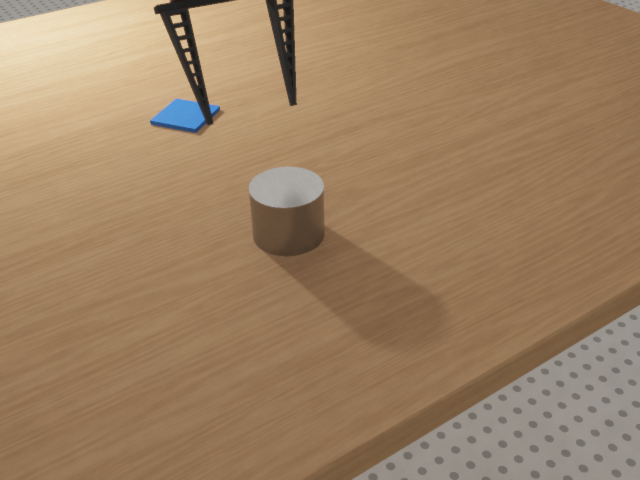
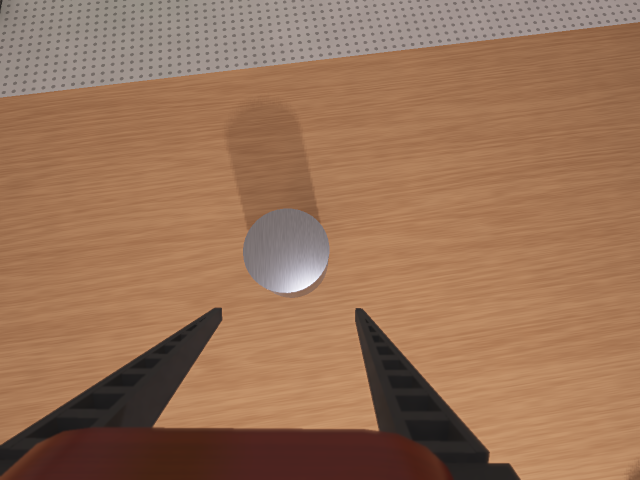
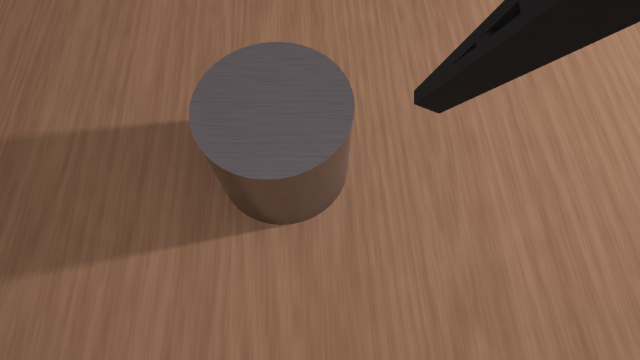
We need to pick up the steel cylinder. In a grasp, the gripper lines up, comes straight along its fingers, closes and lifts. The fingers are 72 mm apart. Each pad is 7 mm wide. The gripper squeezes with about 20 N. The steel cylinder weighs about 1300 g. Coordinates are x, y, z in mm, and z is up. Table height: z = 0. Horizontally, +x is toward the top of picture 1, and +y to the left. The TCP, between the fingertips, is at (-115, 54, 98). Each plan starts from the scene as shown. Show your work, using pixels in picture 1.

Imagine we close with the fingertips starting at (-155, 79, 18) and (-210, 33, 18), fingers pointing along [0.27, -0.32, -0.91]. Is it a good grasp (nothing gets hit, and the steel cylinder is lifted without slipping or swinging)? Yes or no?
Open fingertips: (227, 218) and (277, 257)
Their height above the table: 18 mm
Way in: clear.
Between the pads: nothing. They close 6 mm to the side of it.
Answer: No

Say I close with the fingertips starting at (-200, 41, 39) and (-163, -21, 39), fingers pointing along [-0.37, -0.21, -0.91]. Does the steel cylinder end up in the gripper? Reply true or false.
Open fingertips: (266, 229) and (342, 202)
Their height above the table: 39 mm
Way in: clear.
The fingers overlap it by 15 mm from their tips.
They meet a corner or a slope.
That's too steep for friction to hold.
Answer: false
